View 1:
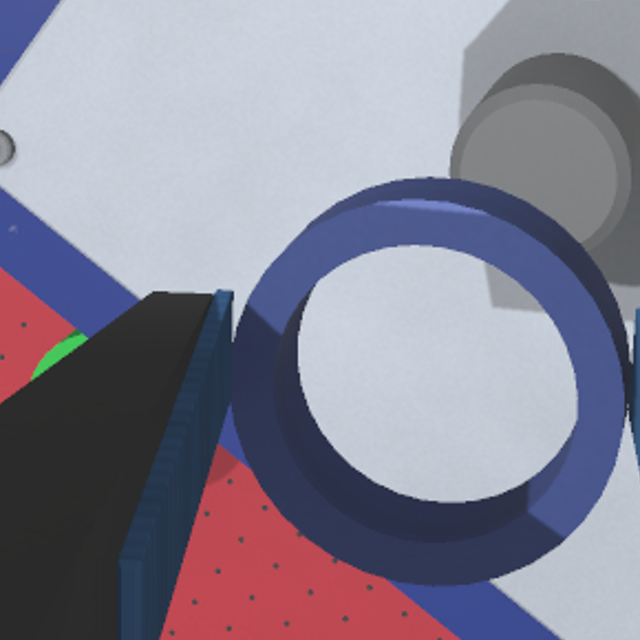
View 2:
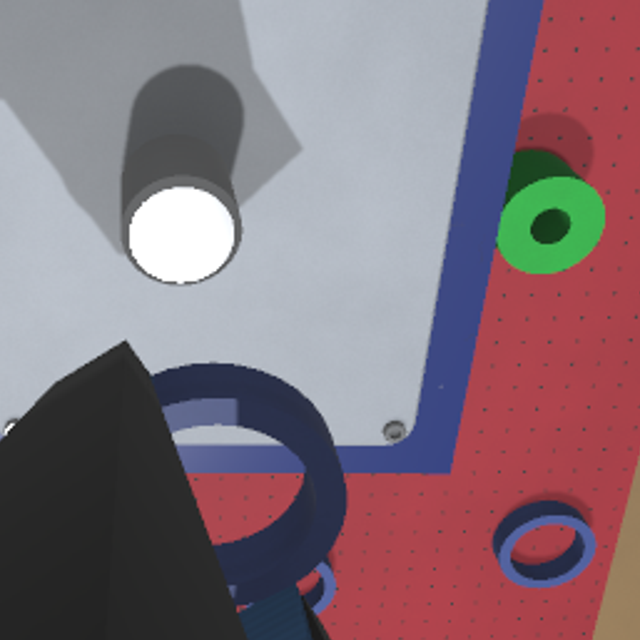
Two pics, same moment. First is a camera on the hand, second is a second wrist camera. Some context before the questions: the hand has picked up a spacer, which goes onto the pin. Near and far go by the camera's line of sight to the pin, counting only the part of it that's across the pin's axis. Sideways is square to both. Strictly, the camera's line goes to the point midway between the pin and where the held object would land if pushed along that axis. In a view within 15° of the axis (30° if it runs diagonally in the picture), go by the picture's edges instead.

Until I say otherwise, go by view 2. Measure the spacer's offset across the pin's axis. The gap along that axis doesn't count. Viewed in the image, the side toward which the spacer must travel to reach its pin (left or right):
Right
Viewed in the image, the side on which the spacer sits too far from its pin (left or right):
Left
